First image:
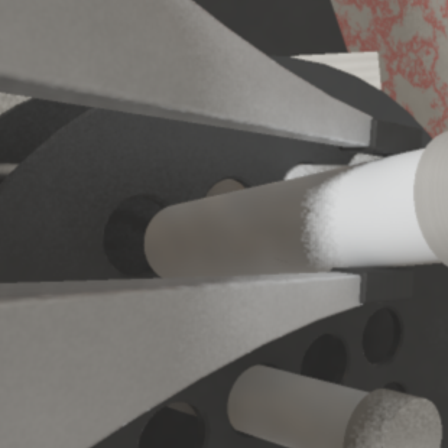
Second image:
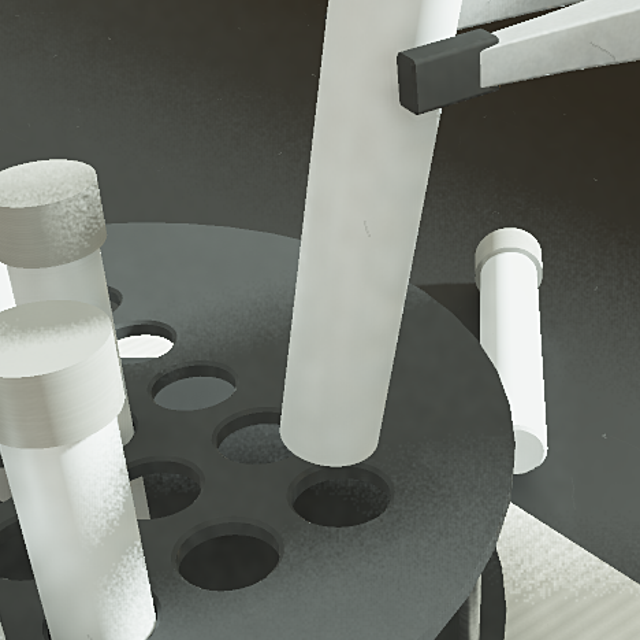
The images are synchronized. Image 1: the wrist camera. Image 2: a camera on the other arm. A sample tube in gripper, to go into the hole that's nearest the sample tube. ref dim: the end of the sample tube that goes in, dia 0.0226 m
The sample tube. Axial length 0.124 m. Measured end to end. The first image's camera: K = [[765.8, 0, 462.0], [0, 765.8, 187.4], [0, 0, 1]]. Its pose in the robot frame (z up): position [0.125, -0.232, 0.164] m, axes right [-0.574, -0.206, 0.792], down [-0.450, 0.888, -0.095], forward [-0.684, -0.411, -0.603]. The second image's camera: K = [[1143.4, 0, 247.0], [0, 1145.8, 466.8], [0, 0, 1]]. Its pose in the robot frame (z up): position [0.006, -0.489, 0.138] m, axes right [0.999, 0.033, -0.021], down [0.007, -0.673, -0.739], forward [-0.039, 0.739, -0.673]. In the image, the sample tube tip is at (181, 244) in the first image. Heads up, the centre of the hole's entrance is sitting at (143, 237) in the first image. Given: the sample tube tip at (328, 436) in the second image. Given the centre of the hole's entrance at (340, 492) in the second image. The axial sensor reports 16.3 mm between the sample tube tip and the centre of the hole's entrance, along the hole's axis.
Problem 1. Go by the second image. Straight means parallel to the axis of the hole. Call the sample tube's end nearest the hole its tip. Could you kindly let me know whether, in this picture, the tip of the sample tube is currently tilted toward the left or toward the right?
The tip is tilted toward the left.
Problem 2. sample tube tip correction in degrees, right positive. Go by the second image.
9
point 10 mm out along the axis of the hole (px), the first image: (163, 239)
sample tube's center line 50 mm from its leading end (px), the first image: (283, 228)
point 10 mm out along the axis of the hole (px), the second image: (338, 458)
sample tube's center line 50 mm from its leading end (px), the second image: (357, 245)
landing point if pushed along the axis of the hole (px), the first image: (148, 240)
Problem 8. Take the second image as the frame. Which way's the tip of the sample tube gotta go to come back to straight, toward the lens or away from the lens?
Toward
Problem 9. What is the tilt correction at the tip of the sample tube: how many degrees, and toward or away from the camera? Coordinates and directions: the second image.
5° toward the camera
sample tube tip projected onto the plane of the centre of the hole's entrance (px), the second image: (332, 493)
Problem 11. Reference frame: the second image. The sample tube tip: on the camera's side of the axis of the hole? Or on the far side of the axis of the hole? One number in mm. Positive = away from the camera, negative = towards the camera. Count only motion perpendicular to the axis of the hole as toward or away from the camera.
0.1
